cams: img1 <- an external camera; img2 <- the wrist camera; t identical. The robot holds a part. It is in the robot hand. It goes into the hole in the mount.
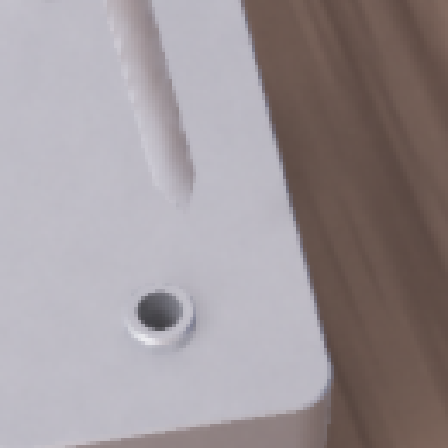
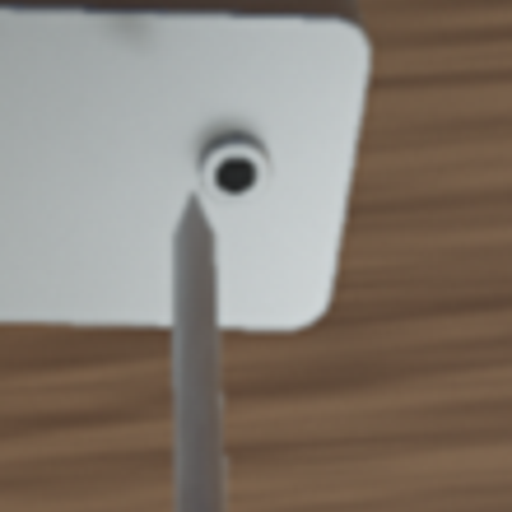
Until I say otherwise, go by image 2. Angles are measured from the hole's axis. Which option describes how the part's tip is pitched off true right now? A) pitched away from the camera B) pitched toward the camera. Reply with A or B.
B
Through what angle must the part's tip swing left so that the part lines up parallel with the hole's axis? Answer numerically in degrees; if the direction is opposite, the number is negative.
3
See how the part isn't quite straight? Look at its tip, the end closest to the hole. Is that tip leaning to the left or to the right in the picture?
Right
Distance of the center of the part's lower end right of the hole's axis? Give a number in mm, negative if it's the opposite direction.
-5
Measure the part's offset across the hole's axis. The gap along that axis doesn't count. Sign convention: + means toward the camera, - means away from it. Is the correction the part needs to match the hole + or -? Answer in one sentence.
The correction is -.
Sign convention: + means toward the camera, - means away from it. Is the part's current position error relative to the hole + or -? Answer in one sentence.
The error is +.
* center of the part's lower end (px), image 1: (184, 211)
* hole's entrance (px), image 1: (159, 311)
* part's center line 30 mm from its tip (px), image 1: (135, 33)
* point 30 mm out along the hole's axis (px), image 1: (162, 137)
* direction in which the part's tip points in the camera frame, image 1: [0.11, 0.64, 0.76]
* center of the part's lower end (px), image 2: (192, 193)
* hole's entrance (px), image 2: (235, 175)
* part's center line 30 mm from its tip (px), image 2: (198, 422)
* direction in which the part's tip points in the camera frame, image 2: [0.03, -0.80, 0.60]
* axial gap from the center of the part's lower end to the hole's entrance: 9 mm
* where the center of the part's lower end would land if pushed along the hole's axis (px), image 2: (188, 144)
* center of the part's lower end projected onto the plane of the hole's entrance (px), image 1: (182, 263)
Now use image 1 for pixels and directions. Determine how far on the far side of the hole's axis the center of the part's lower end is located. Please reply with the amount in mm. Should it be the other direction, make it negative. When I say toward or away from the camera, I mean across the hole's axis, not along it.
6
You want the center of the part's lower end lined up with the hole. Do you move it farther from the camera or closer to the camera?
closer
